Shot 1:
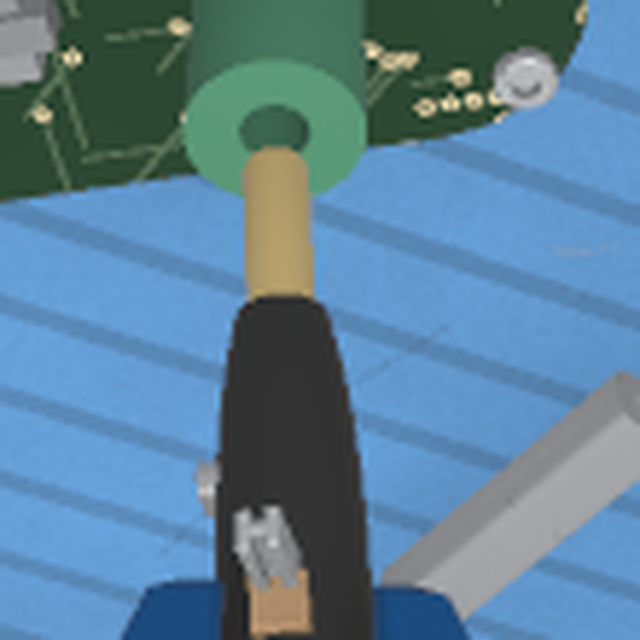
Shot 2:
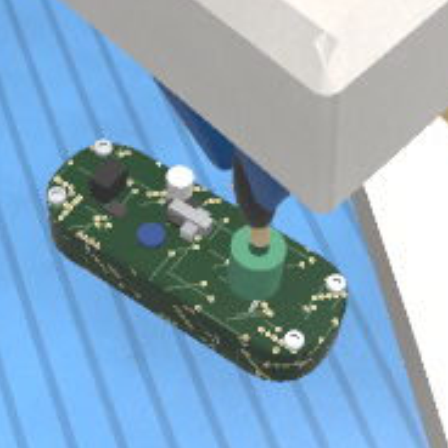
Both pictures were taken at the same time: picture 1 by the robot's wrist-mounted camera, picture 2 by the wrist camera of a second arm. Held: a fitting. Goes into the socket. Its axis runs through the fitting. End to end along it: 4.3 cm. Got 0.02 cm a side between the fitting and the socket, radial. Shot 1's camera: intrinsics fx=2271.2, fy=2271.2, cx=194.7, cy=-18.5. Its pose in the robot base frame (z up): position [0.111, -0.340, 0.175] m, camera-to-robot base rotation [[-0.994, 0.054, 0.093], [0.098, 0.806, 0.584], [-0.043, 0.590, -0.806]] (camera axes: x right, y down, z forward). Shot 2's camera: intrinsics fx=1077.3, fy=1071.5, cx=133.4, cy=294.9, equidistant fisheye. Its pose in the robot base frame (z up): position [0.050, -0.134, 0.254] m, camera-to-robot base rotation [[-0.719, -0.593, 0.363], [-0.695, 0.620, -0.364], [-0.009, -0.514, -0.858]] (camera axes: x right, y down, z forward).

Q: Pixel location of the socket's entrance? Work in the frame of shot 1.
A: (274,133)
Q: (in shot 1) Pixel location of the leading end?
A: (275,164)
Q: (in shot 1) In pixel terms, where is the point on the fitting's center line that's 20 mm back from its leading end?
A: (287,436)
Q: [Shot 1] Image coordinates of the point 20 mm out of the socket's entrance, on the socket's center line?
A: (269,352)
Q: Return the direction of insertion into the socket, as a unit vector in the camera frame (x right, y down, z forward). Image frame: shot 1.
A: [0.04, -0.59, 0.81]
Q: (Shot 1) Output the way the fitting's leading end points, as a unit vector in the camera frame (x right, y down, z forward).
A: [-0.01, -0.75, 0.66]
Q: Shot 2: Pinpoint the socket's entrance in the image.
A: (258,246)
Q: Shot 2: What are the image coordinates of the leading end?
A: (260,239)
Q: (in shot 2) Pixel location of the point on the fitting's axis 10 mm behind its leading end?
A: (258,219)
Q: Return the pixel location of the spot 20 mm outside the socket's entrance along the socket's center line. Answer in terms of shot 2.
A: (267,192)
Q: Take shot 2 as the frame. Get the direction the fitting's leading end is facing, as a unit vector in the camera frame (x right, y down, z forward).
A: [0.14, 0.35, 0.93]
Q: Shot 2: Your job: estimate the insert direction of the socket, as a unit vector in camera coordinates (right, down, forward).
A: [0.01, 0.51, 0.86]
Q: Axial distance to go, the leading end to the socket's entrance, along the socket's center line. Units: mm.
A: 3 mm
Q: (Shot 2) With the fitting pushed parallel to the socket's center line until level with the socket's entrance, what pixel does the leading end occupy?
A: (258,247)
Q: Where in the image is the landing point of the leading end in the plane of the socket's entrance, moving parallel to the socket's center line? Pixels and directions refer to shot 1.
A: (275,133)
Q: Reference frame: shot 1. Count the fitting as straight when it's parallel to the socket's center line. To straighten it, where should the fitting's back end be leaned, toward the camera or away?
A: It should be leaned toward the camera.
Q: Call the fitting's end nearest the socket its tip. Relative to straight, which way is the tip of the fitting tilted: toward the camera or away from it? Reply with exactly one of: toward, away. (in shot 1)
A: toward
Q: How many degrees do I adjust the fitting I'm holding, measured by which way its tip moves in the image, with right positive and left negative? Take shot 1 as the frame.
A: 3°
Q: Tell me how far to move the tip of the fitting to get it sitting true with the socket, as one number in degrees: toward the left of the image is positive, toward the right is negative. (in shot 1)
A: -3°
